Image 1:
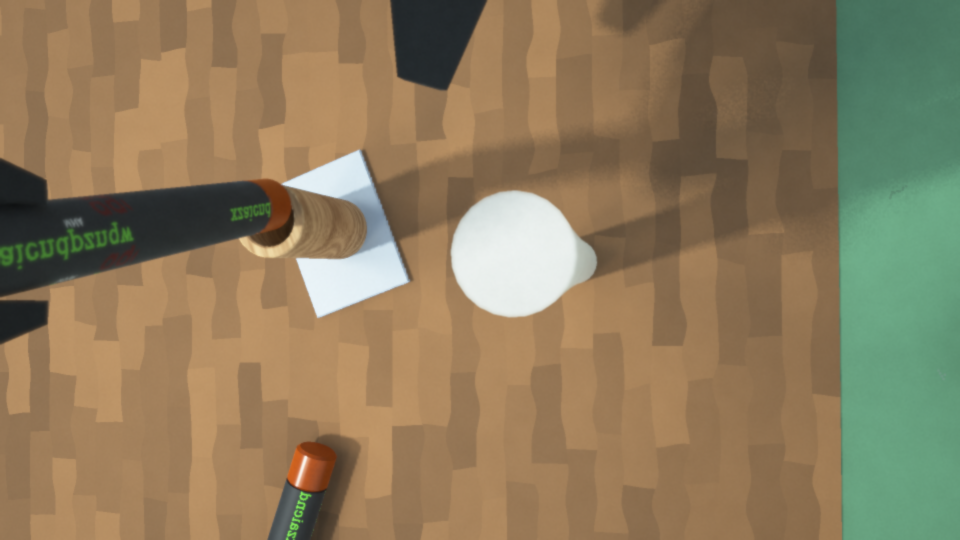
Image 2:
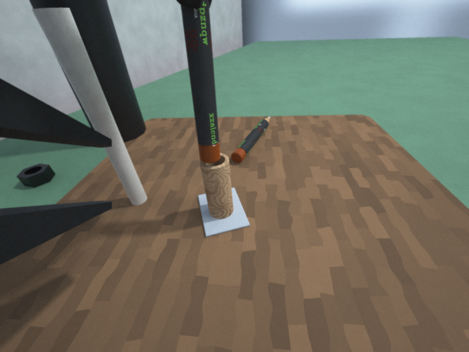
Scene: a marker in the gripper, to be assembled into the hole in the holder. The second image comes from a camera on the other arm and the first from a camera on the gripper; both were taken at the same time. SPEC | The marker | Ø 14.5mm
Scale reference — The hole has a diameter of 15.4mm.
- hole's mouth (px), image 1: (268, 219)
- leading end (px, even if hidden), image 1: (268, 204)
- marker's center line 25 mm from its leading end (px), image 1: (221, 212)
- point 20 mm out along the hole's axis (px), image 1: (231, 214)
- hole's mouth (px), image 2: (214, 159)
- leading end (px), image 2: (210, 159)
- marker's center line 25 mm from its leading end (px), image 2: (206, 124)
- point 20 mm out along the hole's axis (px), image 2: (210, 135)
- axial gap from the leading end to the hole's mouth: 3.1 mm
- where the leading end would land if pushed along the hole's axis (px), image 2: (210, 163)
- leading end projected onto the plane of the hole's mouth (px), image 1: (274, 205)
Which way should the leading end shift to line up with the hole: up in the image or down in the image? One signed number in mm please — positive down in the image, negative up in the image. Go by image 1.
4.4
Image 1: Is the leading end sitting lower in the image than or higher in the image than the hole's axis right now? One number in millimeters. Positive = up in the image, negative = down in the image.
4.4
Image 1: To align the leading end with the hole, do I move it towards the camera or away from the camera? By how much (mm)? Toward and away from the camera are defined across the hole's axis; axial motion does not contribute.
1.0 mm away
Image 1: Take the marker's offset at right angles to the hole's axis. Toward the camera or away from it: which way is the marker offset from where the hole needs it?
Toward
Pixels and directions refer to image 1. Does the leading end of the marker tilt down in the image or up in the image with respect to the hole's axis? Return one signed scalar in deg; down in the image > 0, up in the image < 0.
-9.4
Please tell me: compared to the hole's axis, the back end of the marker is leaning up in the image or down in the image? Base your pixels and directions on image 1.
down
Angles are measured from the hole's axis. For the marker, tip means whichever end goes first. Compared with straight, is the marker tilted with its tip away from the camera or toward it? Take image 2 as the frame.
It's tilted with its tip toward the camera.
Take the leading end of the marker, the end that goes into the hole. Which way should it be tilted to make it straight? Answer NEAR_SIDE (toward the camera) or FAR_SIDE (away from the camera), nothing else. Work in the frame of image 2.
FAR_SIDE
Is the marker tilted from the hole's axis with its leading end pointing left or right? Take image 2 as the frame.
left
